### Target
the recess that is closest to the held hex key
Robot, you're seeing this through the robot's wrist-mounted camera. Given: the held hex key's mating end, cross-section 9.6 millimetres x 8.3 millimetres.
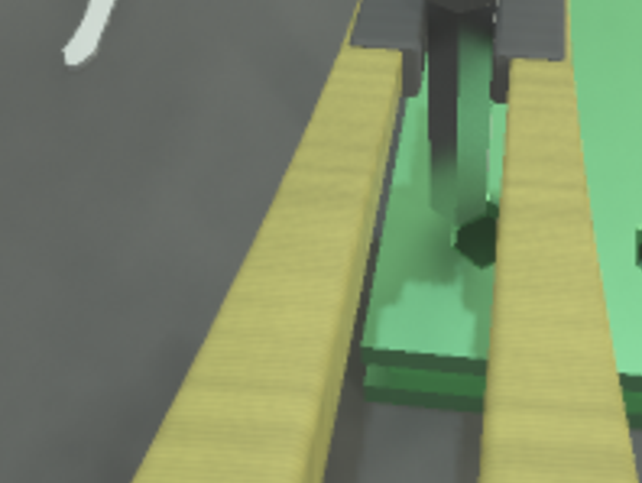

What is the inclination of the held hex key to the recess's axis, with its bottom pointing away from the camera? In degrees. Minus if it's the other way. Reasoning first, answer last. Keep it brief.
If it were straight, the held hex key would be seen about 30° from end-on
It's seen about 25° from end-on
Its upper end leans 30 - 25 = 5° towards the camera, so its bottom points away from the camera
So: 5

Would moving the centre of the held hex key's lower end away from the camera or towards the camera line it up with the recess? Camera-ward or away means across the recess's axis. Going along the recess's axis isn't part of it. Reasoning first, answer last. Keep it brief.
Bottom at (459, 195), recess at (485, 230)
Gap along the axis ≈ 6.4 mm
Pushed straight in, it lands at (458, 218)
Its miss has a component of 11.4 px away from the camera
Scale that way ≈ 6.55 px/mm
Offset = 11.4 / 6.55 = 1.7 mm
So: Towards
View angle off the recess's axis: 28 degrees
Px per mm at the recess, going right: 6.6
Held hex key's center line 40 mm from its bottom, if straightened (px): (464, 23)
